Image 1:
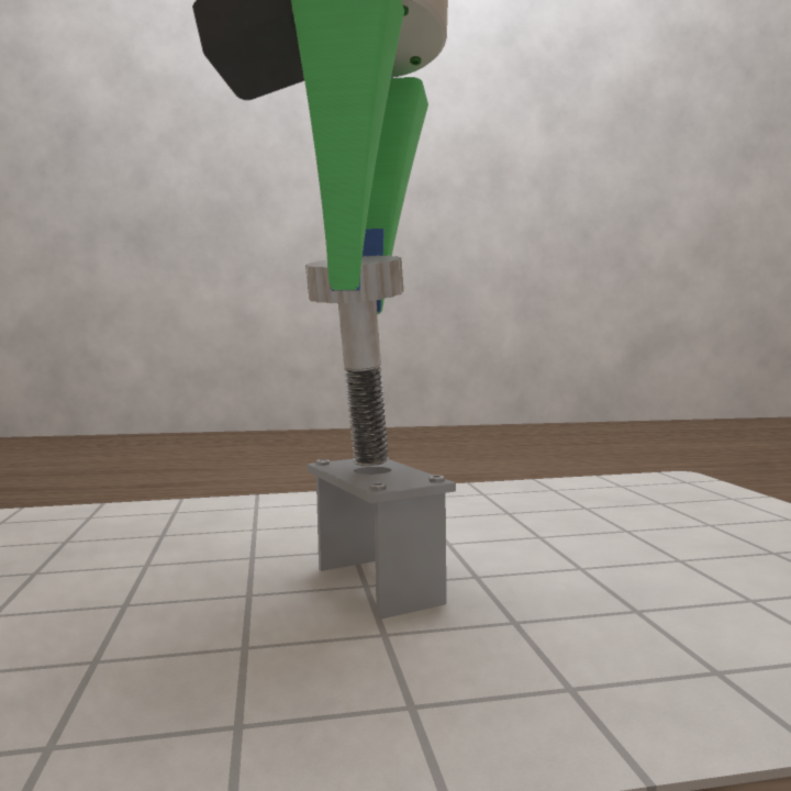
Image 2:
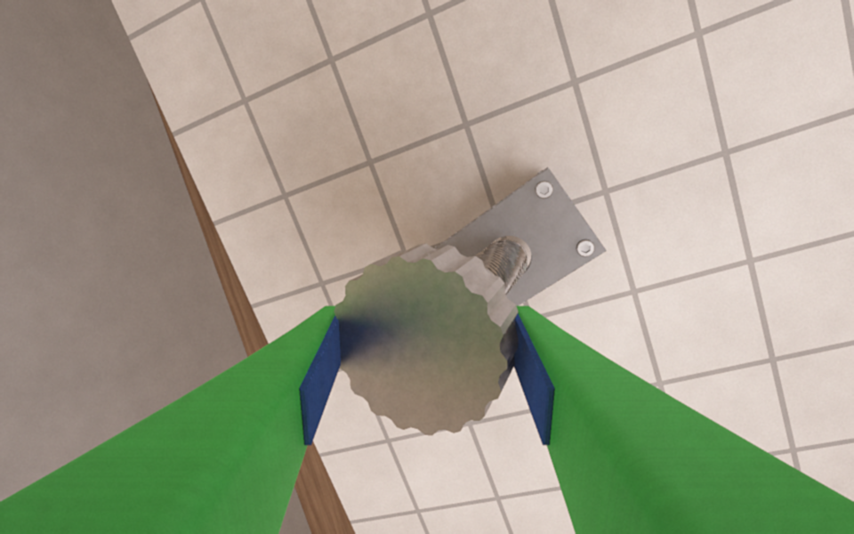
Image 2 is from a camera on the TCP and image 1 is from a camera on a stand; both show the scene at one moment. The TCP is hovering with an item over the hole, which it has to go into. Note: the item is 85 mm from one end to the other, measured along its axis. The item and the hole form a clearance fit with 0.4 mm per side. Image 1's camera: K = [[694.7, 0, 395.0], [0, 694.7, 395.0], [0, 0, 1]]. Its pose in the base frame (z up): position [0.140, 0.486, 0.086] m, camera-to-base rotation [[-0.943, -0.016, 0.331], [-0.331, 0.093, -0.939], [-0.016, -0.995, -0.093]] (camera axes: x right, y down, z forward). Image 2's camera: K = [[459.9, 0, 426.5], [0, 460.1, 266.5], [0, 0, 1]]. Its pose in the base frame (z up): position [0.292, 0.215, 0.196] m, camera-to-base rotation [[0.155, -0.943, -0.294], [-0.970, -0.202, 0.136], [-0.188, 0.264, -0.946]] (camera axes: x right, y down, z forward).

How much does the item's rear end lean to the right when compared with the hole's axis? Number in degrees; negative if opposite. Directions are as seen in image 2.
-11

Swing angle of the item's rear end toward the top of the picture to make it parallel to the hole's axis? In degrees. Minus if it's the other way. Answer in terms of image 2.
-1

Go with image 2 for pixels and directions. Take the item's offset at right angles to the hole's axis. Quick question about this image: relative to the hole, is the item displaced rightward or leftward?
It's displaced leftward.

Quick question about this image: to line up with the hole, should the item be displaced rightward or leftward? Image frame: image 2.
It should be displaced rightward.

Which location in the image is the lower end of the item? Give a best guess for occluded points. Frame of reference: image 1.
(371, 460)

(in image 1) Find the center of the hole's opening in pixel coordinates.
(372, 470)

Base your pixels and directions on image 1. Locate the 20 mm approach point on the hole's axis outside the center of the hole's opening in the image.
(371, 424)

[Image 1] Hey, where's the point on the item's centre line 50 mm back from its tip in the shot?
(361, 347)

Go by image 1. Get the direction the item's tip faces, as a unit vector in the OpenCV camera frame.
[0.07, 0.96, 0.28]

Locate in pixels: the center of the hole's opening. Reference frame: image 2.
(508, 257)

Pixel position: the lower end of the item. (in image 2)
(506, 259)

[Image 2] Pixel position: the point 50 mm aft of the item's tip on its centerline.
(465, 298)

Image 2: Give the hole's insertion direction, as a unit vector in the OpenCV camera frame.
[0.19, -0.26, 0.95]

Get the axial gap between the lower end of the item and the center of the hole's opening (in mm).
4.6 mm

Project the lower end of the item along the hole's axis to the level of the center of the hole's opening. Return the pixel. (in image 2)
(507, 256)

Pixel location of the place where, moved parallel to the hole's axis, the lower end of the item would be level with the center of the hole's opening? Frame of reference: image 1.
(371, 470)
